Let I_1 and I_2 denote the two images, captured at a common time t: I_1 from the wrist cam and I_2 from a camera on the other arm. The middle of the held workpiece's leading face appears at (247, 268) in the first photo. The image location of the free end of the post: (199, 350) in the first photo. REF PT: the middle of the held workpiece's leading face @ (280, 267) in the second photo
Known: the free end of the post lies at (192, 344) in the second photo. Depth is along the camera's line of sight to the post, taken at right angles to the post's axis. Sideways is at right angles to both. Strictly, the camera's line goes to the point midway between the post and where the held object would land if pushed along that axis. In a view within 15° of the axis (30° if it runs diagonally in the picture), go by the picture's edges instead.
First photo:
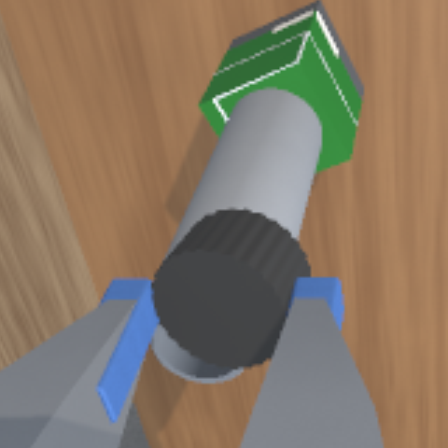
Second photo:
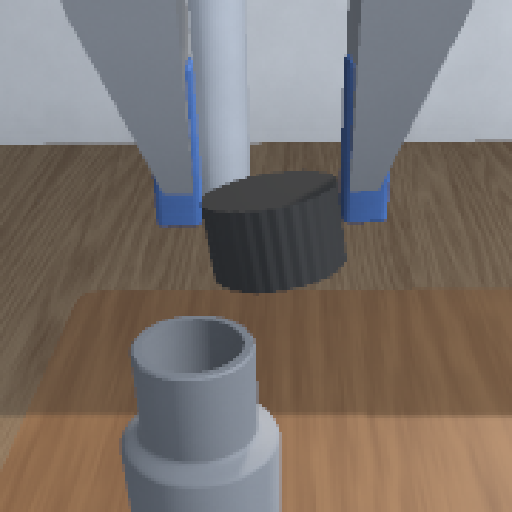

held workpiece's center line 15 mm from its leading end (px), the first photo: (221, 307)
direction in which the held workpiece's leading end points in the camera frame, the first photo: [0.23, -0.56, 0.79]
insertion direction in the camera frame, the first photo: [0.09, -0.65, 0.75]
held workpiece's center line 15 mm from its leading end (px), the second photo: (269, 198)
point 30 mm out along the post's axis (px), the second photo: (179, 192)
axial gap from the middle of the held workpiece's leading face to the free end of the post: 3 mm
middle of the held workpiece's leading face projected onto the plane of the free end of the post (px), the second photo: (280, 278)
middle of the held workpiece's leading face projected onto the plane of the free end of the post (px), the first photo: (250, 260)
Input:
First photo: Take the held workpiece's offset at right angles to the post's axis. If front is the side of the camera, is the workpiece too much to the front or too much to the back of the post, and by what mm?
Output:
Too much to the front, 32 mm.
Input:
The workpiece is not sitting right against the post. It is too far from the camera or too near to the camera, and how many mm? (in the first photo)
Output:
Too near to the camera, by 32 mm.
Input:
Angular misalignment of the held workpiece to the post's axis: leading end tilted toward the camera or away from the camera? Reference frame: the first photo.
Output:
away
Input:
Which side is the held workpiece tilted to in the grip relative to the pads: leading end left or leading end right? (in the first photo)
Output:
right
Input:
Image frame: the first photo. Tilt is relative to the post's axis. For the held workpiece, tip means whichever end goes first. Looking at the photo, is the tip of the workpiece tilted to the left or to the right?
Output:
To the right.
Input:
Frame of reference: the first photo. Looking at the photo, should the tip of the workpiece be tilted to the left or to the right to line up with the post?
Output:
To the left.
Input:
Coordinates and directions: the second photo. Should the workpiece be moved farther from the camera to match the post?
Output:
No
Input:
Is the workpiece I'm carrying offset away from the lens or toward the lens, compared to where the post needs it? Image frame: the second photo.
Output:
It's offset away from the lens.
